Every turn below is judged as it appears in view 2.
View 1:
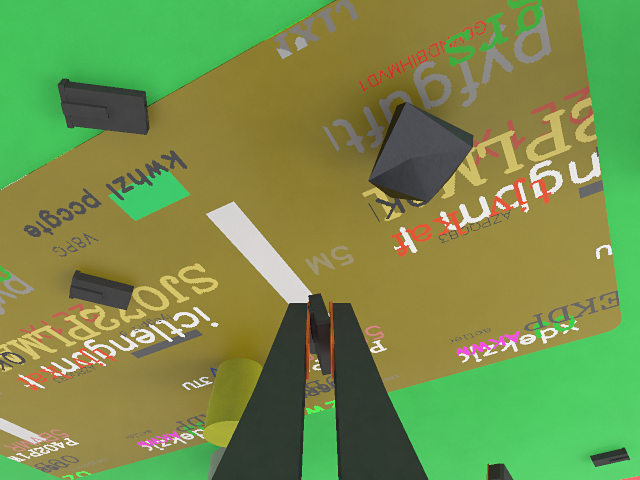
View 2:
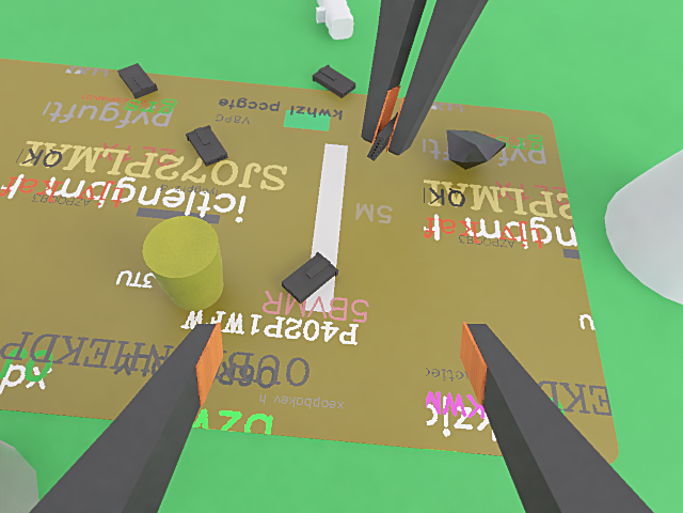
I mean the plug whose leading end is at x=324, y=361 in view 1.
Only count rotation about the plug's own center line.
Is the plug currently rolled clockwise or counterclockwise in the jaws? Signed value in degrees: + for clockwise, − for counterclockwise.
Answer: 12
